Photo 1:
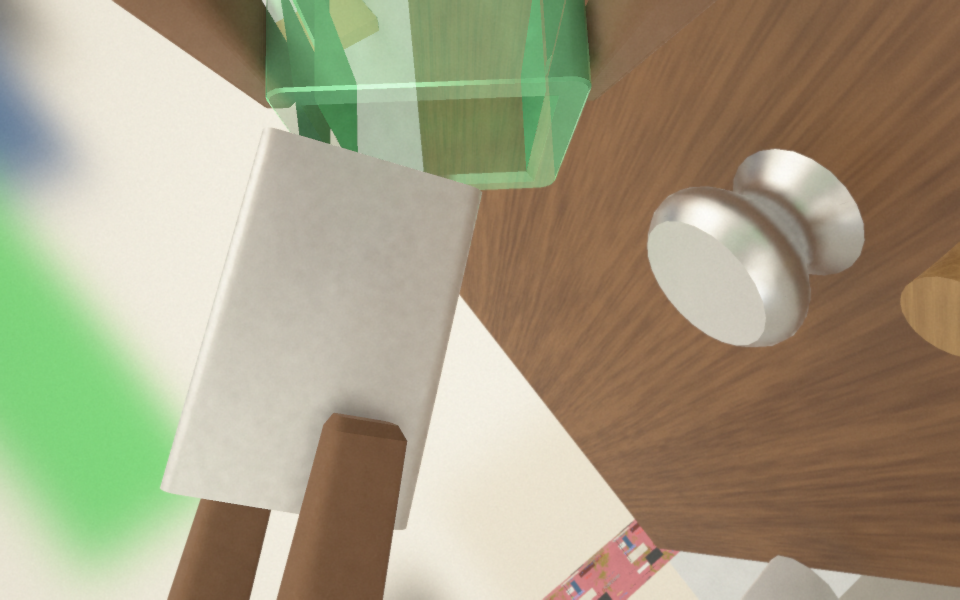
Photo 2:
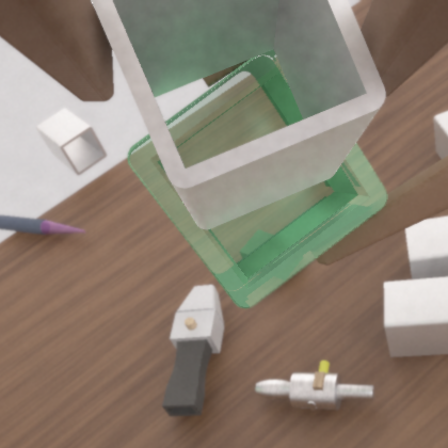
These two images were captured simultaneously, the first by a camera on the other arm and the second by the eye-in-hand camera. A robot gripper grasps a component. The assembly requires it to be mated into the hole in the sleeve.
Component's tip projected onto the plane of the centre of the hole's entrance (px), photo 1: x=369, y=152
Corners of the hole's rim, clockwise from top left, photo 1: x=314, y=110, x=546, y=100, x=526, y=179, x=358, y=186
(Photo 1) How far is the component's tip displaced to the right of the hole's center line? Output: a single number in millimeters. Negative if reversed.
-10.7
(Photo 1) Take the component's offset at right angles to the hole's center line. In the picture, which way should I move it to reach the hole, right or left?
right
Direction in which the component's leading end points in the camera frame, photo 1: [0.21, -0.97, 0.14]
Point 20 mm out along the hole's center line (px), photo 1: x=442, y=275
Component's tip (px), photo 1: x=369, y=188
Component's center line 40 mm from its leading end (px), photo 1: x=303, y=446
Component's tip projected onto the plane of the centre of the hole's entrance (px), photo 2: x=235, y=134
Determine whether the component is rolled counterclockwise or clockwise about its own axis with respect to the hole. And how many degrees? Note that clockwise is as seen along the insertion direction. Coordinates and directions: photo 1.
Clockwise, 14°
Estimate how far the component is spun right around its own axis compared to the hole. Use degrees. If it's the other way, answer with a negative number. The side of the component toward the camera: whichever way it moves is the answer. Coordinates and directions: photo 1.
+14
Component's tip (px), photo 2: x=240, y=133
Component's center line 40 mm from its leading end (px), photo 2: x=237, y=55
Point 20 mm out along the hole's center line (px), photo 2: x=285, y=180
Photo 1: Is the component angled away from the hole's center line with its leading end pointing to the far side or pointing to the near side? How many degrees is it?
Near side, 2°
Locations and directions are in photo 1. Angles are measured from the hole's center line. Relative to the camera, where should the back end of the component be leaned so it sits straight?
Toward the camera
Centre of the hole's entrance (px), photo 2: x=264, y=178
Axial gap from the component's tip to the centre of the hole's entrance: 5.9 mm
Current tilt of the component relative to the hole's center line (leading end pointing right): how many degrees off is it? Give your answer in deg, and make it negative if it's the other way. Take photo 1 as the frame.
+15
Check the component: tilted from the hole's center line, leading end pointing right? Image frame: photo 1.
Yes
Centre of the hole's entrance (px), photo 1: x=437, y=150
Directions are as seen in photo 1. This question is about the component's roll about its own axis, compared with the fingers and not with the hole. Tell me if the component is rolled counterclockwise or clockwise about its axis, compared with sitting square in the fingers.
Counterclockwise
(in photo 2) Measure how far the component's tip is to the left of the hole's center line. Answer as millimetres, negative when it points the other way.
+5.9
